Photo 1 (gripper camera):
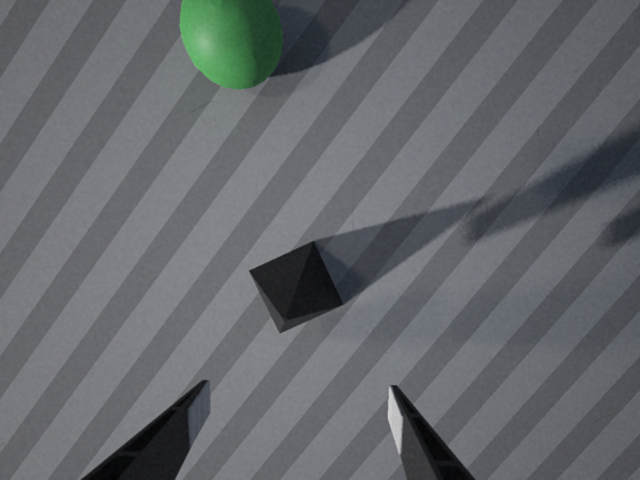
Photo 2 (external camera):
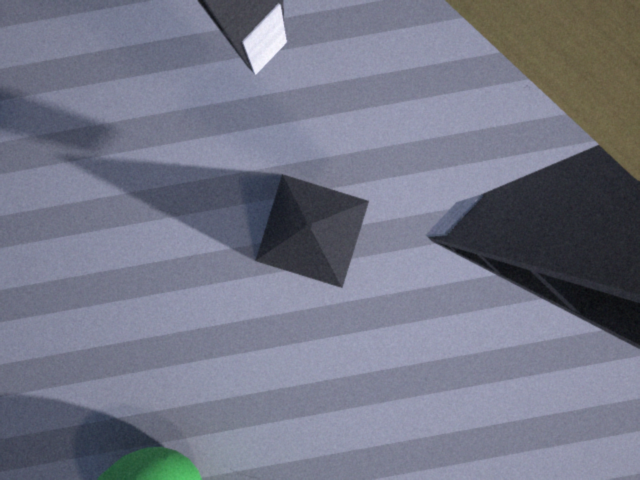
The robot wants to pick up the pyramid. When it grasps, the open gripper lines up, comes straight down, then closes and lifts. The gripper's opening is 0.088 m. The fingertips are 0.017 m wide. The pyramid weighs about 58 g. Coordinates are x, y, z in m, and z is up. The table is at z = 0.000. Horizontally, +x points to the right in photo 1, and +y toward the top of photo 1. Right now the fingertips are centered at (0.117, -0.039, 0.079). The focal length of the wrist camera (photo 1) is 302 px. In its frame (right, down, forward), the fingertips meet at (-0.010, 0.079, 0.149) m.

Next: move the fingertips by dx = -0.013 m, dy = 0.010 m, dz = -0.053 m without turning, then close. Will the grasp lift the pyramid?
No.

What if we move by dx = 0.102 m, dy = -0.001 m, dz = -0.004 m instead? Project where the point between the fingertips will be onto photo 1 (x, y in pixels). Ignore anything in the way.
(501, 396)
